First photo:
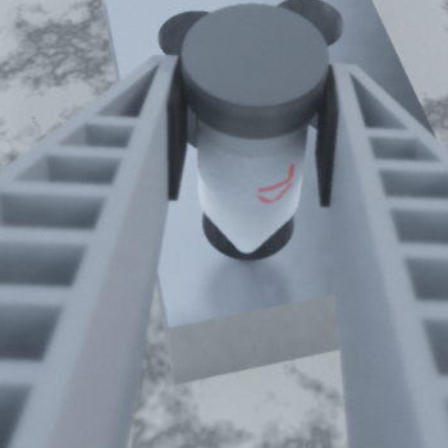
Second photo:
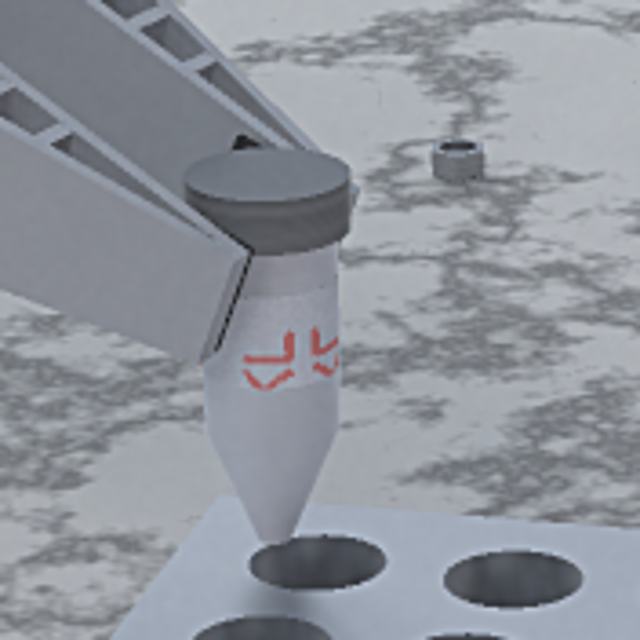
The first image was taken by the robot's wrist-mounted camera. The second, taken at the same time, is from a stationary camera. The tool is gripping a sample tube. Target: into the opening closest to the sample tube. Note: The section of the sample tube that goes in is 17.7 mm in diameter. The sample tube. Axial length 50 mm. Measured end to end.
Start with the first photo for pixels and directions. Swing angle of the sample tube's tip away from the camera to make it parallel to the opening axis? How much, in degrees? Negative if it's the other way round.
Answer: 0.9
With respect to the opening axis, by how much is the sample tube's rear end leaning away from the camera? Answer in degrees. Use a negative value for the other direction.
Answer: 0.9
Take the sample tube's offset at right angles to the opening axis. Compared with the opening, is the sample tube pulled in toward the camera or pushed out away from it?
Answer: Pulled in
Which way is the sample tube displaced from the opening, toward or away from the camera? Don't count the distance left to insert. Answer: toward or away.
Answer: toward
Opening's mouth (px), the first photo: x=248, y=221
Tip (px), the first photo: x=247, y=243
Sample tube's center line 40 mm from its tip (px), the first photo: x=253, y=98
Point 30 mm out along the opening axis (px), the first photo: x=253, y=121
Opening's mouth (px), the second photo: x=317, y=562
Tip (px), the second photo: x=275, y=537
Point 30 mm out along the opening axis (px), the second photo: x=310, y=347
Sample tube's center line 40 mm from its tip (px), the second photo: x=268, y=248
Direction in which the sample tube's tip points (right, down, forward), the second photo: [0.03, 0.88, 0.48]
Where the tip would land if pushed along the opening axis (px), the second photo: x=275, y=553
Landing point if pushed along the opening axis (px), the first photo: x=246, y=249
